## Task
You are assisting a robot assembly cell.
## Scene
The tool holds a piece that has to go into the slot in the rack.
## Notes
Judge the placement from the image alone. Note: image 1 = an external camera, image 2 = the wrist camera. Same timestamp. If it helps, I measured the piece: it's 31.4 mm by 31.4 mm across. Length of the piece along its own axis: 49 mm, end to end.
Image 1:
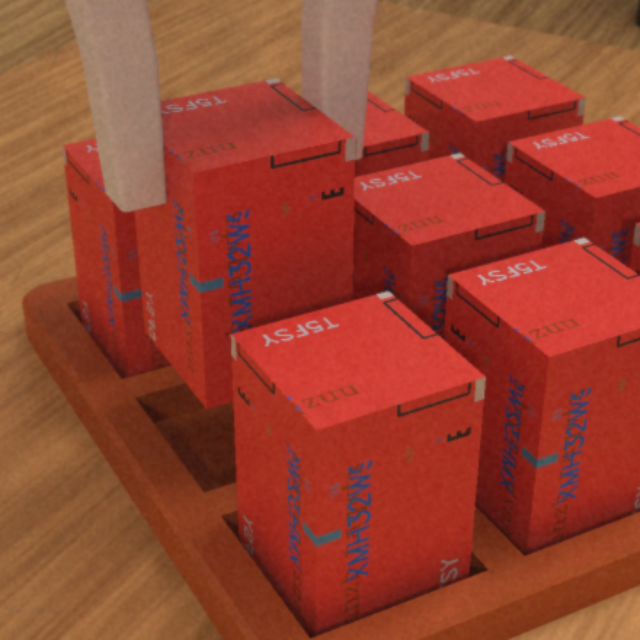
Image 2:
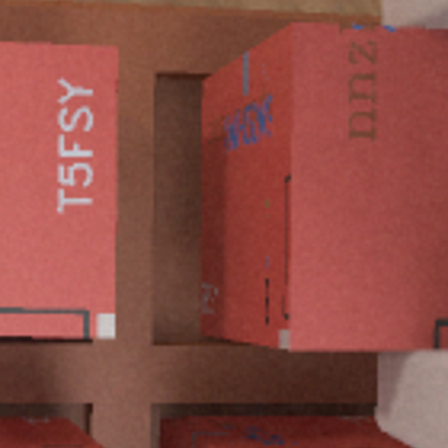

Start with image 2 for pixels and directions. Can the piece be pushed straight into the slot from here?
Yes. It's lined up and straight, so push it straight in.

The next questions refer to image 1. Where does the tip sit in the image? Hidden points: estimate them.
(246, 348)

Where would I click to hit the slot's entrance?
(248, 418)

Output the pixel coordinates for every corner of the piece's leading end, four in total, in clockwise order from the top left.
(144, 330), (280, 294), (351, 366), (206, 409)

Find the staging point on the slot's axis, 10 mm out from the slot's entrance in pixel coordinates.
(247, 378)

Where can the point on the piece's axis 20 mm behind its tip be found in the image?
(243, 262)

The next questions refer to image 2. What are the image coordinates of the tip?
(323, 210)

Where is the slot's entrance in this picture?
(285, 211)

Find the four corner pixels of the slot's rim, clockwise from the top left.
(154, 71), (416, 81), (412, 346), (151, 344)

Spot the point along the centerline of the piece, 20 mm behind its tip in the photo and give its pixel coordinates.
(366, 203)

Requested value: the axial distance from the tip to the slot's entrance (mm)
16.7

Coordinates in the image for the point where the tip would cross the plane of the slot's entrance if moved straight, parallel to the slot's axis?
(293, 214)

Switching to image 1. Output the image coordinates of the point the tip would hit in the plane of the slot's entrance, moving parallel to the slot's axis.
(248, 415)
